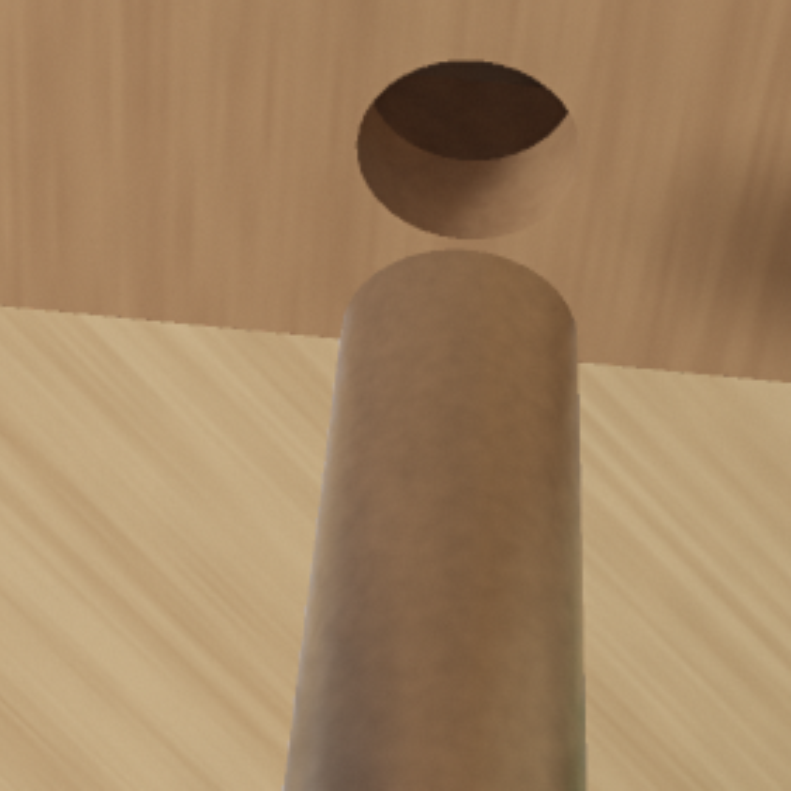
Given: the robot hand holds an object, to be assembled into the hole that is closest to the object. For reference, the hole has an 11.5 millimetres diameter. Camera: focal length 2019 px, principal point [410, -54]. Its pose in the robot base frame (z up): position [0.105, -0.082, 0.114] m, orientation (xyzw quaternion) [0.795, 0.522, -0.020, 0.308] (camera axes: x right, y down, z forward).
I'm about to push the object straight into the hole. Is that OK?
Yes. It's lined up and straight, so push it straight in.
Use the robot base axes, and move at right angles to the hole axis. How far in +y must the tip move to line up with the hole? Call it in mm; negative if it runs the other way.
0
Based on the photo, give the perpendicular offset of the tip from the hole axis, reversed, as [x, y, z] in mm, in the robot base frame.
[-0.1, 0.0, 0.0]
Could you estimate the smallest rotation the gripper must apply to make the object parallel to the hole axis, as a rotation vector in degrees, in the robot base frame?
[0, 0, 0]
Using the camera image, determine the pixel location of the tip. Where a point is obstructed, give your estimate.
[459, 341]
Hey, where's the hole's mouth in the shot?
[468, 152]
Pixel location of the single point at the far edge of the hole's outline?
[464, 239]
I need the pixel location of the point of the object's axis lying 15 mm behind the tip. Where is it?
[445, 605]
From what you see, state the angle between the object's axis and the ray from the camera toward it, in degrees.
43
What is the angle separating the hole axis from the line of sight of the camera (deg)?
37
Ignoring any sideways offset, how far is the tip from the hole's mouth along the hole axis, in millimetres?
14 mm
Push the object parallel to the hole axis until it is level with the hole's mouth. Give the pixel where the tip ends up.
[468, 153]
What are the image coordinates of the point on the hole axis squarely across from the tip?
[459, 340]
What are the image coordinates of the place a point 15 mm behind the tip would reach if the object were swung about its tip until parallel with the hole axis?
[446, 605]
